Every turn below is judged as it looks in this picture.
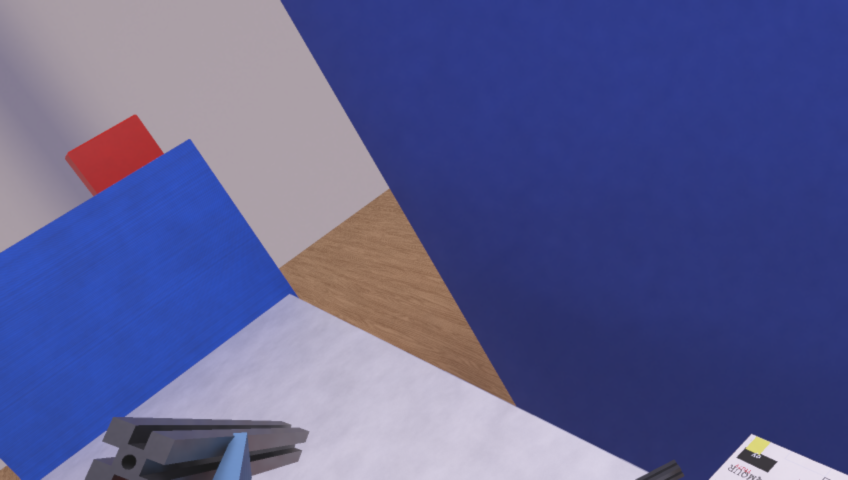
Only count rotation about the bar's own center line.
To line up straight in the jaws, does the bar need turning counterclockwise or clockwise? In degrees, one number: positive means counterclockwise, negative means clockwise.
20
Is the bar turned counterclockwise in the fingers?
no
